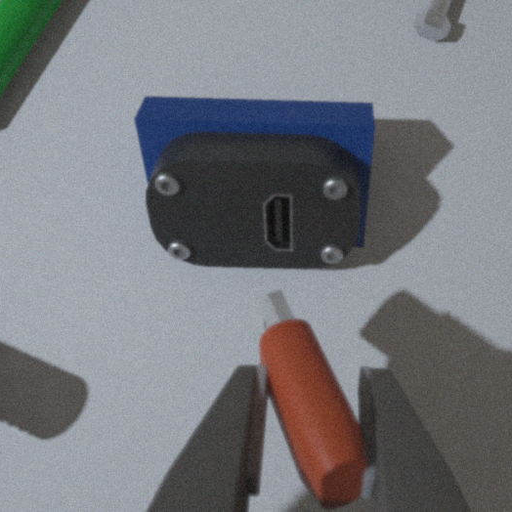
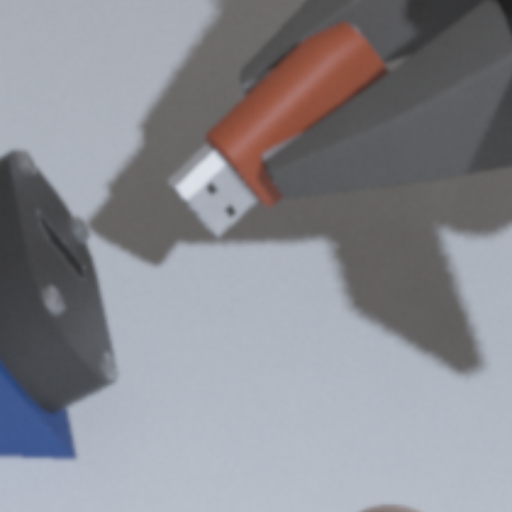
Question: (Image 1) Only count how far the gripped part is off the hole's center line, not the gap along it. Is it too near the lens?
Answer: No
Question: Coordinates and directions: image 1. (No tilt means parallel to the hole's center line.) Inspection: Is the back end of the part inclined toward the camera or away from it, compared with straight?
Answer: The back end is inclined 5° toward the camera.
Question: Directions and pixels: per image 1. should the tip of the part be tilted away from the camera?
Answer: no
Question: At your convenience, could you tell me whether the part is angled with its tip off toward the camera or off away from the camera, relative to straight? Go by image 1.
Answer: Away
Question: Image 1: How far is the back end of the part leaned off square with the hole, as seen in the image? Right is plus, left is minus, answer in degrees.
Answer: 21°
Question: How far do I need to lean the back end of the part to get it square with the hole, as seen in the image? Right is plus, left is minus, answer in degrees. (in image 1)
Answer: -21°
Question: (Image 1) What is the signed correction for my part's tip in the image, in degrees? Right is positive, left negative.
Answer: 21°
